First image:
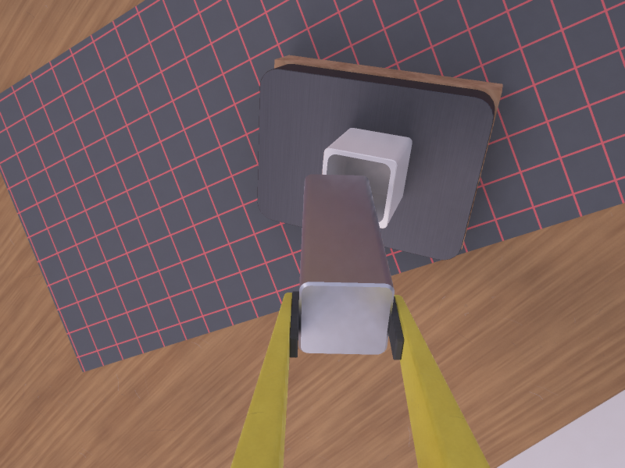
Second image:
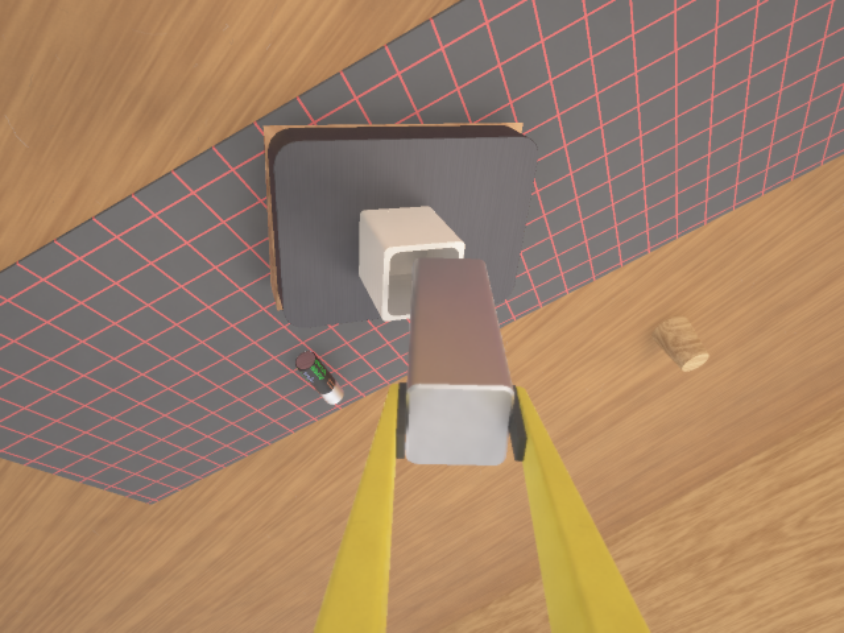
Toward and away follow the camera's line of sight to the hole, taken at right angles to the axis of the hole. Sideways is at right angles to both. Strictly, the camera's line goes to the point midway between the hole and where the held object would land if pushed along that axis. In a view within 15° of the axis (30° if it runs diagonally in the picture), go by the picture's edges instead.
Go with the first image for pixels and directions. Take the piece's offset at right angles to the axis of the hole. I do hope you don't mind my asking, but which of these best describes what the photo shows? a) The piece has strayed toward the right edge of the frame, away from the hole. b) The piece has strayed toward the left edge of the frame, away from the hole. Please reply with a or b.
b

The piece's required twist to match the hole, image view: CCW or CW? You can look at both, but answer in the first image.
CW

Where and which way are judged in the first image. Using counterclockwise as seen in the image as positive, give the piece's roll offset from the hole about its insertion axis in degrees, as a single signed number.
2.4

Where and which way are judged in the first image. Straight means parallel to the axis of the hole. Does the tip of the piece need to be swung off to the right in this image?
Yes.

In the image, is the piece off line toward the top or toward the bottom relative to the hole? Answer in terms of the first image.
Toward the bottom

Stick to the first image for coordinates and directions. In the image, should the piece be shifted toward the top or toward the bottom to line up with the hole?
Toward the top

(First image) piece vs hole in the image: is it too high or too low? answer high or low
low

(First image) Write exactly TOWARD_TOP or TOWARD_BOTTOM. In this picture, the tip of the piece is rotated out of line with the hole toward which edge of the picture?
TOWARD_TOP

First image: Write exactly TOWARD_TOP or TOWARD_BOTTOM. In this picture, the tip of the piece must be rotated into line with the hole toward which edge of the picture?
TOWARD_BOTTOM
